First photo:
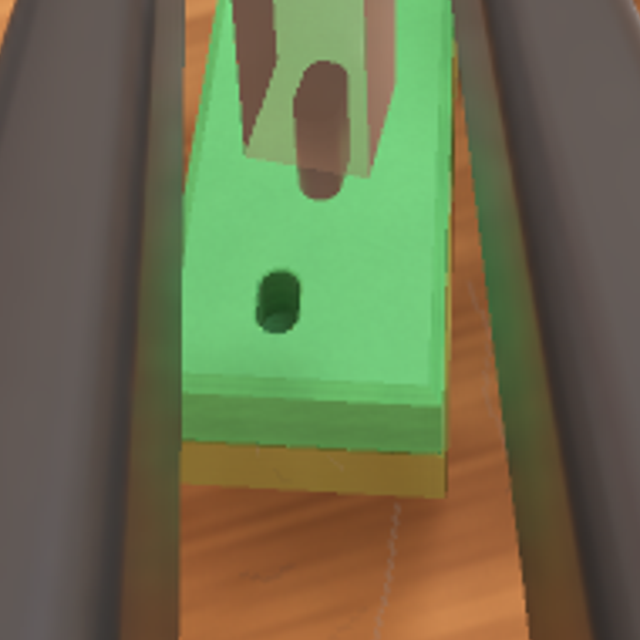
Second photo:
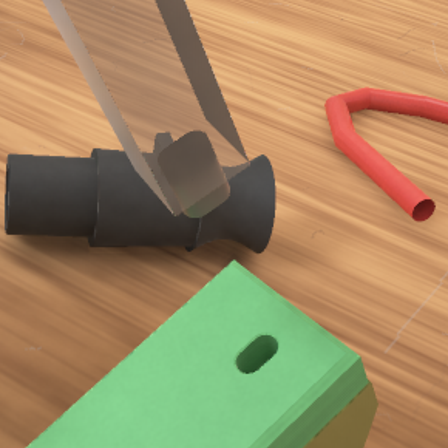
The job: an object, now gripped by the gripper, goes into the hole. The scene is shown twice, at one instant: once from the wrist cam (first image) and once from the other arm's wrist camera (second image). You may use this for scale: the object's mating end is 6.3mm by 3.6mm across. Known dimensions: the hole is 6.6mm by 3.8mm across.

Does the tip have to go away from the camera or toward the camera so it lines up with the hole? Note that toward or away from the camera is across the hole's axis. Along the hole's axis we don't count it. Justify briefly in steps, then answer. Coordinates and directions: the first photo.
The first photo: tip at [324, 170], hole at [278, 300]
The second photo: tip at [207, 200], hole at [256, 353]
Let g be the gap along the axis, d the offset away from the first photo's camera, and s the offset to the right in the first photo
s ≈ 4.7 mm
In the first photo it looks 9.5 mm out along the axis: 0.58 g + 0.81 d - 0.02 s = 9.5
In the second photo it looks 18.8 mm out along the axis: 0.55 g - 0.41 d + 0.73 s = 18.8
Solving: g = 24.0 mm, d = -5.3 mm
Answer: Away

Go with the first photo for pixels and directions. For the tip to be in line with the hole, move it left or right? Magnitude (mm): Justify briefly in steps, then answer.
Tip at [324, 170], hole at [278, 300]
Gap along the axis ≈ 24.0 mm
Pushed straight in, it lands at [334, 349]
Its miss has a component of 52.4 px right
Scale that way ≈ 11.22 px/mm
Offset = 52.4 / 11.22 = 4.7 mm
Answer: Left, 4.7 mm

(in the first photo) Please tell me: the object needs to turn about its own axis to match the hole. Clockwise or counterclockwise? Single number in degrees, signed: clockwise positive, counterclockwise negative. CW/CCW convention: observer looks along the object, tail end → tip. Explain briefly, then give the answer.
Across its tip, its midline runs from [302, 166] to [346, 174]
Matched to the hole, that would run from [302, 169] to [346, 171]
So it's rolled about 9° clockwise
Answer: -9

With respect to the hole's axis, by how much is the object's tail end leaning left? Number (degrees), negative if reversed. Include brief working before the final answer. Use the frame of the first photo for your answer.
Tip at [324, 170]
10 mm back along its center line: [320, 84]
If it were straight, that would be at [320, 86]
The difference has a component of 0.4 px right
At about 12.85 px/mm, that's 0.4 / 12.85 = 0.0 mm
Its tail end leans asin(0.0 / 10) = 0° that way
Answer: 0

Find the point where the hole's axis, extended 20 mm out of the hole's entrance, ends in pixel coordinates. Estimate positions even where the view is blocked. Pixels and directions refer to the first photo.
[266, 154]

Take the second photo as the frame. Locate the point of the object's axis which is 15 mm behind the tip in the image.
[166, 114]

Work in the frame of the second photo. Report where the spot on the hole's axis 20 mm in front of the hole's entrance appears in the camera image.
[216, 268]

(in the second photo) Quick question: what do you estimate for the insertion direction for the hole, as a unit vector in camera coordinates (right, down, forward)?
[0.30, 0.58, 0.76]

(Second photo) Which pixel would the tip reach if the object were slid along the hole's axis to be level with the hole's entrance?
[254, 308]
